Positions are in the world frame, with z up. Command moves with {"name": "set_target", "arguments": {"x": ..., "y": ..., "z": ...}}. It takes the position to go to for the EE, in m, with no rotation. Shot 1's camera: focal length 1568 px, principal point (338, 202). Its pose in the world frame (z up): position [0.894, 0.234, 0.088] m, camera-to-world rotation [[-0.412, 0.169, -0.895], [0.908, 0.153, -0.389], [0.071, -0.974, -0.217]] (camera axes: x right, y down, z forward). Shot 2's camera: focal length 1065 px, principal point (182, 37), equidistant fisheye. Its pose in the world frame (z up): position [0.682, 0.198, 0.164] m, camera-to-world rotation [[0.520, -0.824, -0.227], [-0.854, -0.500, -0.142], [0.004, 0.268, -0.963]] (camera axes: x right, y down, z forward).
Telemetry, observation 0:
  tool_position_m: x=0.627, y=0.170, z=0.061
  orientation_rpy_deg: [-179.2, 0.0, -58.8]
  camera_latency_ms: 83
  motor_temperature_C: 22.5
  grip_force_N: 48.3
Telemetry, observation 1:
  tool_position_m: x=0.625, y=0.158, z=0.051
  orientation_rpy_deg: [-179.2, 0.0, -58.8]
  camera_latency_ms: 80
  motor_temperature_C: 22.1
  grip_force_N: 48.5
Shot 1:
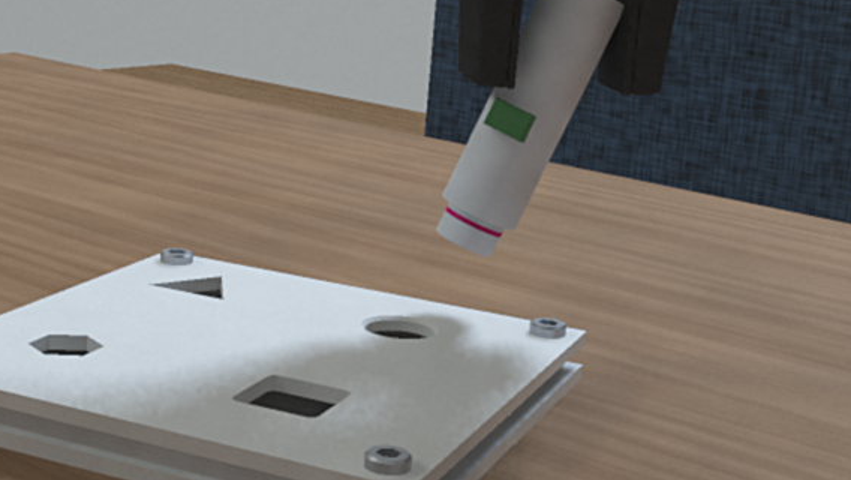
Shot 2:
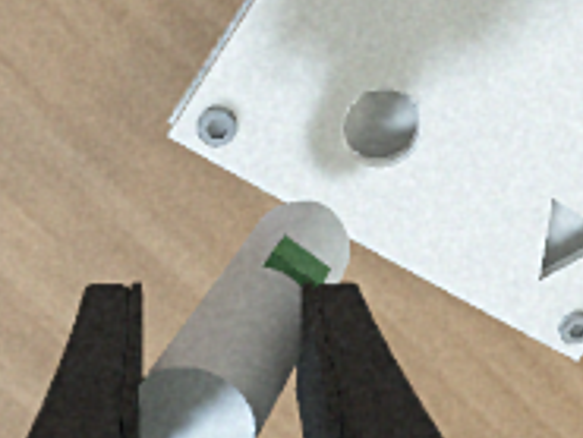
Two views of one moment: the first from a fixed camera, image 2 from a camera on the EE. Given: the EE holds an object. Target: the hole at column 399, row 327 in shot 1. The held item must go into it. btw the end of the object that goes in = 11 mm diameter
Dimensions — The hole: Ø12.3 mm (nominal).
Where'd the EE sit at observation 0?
x=0.627, y=0.170, z=0.061
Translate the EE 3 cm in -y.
{"name": "set_target", "arguments": {"x": 0.625, "y": 0.128, "z": 0.051}}
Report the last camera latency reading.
80 ms
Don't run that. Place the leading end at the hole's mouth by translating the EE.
{"name": "set_target", "arguments": {"x": 0.642, "y": 0.154, "z": 0.039}}
